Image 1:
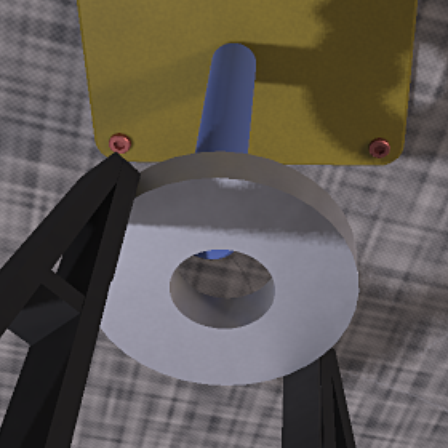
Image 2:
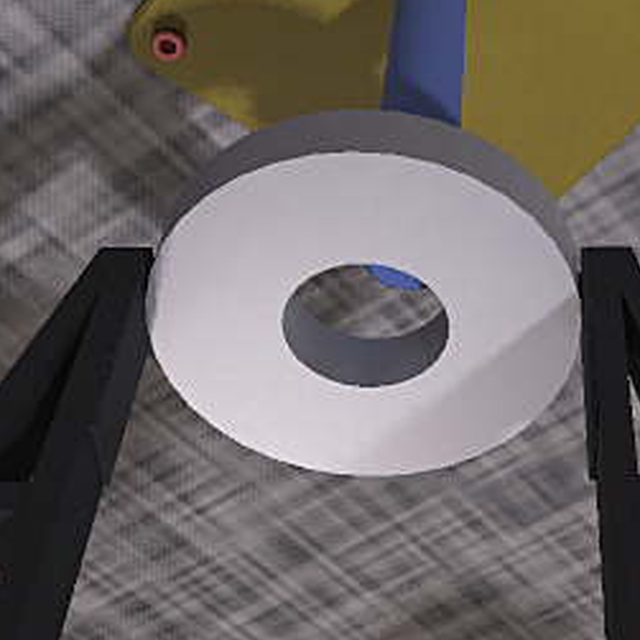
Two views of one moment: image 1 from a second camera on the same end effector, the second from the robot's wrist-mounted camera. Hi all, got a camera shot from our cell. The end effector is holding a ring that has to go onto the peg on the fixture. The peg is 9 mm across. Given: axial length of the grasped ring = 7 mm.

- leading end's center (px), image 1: (225, 260)
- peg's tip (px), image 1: (209, 240)
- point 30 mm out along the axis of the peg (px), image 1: (188, 391)
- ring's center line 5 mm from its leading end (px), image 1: (223, 282)
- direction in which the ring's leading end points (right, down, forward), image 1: [-0.04, -0.57, 0.82]
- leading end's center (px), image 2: (371, 279)
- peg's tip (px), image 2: (407, 260)
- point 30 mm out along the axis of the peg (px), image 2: (385, 503)
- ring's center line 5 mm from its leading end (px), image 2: (367, 314)
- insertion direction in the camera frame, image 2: [-0.04, -0.57, 0.82]
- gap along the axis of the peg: 2 mm
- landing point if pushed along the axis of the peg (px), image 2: (373, 265)
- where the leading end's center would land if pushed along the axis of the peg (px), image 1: (226, 251)
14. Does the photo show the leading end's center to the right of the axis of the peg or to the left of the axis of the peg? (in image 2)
left
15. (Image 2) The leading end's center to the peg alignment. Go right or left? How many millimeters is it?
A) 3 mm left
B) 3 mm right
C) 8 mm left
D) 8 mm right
B
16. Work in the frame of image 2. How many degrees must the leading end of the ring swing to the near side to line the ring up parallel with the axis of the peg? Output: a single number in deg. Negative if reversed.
0.0
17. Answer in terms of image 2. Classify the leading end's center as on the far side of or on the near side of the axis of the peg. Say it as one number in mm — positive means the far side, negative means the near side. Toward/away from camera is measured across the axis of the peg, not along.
+1
